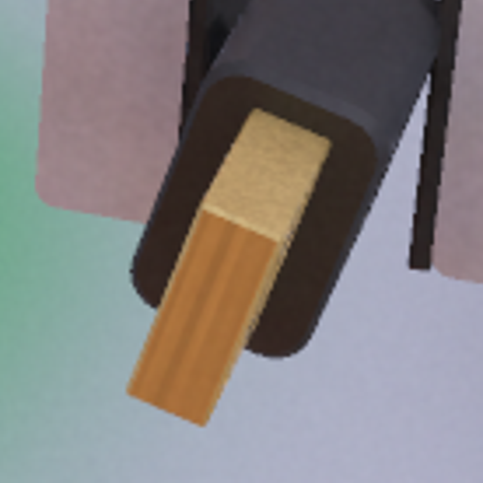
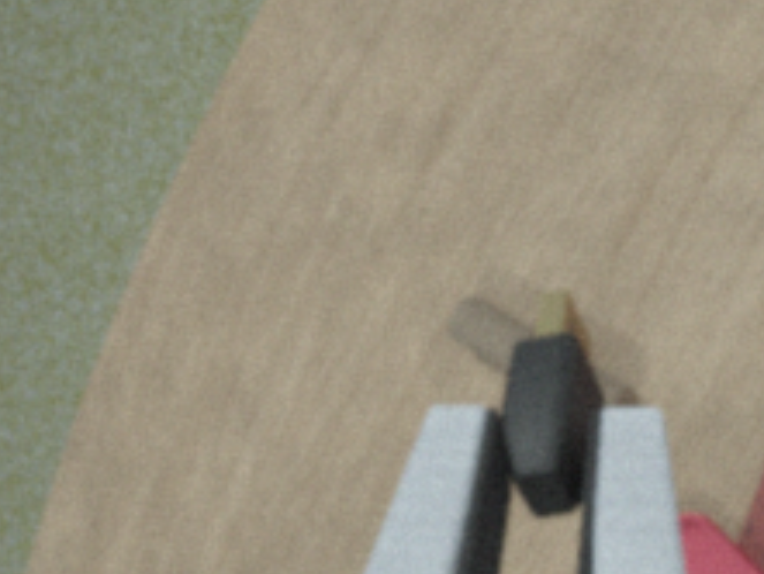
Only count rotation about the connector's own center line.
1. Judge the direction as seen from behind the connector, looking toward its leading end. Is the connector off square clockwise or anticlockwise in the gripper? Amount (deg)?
15° anticlockwise
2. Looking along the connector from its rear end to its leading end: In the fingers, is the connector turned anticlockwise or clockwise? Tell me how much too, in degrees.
15° anticlockwise
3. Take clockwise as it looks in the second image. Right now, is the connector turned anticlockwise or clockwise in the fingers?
anticlockwise
